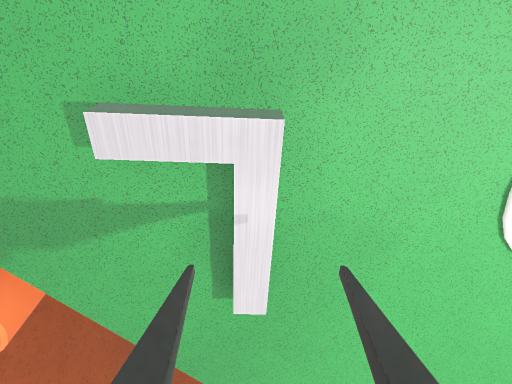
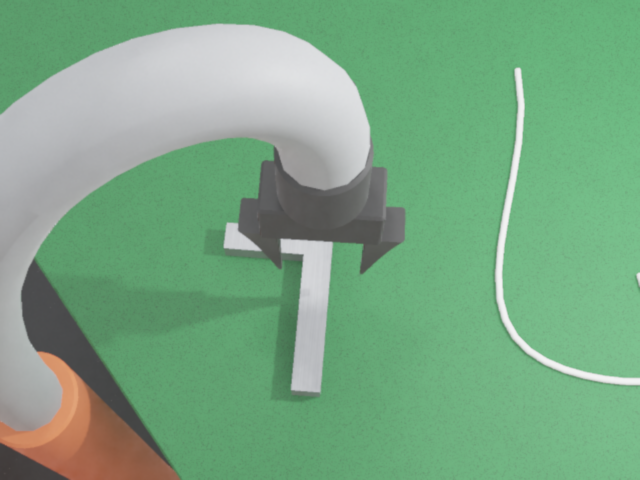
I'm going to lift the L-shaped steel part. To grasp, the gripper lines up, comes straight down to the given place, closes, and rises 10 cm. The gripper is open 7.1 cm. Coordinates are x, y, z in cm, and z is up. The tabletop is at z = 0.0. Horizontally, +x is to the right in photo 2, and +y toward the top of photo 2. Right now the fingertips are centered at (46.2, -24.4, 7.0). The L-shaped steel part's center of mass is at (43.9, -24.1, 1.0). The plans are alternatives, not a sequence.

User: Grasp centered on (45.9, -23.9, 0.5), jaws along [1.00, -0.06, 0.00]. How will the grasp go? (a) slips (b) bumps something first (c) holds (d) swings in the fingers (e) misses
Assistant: c

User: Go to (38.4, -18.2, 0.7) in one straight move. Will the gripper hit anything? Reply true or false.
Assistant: true

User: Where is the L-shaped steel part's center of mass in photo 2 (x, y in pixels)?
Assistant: (297, 287)

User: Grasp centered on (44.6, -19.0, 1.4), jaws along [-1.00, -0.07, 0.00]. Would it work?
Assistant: No

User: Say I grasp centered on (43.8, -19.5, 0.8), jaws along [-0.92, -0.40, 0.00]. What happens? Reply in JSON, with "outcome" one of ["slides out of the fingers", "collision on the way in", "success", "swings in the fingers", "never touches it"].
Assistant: {"outcome": "collision on the way in"}

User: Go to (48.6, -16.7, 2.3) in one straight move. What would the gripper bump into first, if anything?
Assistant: Nothing

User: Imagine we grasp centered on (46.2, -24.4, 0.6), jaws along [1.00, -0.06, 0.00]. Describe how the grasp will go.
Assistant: It's held firmly, and lifts cleanly.

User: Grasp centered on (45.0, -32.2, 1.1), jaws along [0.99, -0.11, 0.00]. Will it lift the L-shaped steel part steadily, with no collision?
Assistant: No

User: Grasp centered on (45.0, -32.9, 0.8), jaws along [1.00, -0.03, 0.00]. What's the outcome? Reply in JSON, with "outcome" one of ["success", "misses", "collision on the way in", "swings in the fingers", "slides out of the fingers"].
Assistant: {"outcome": "swings in the fingers"}
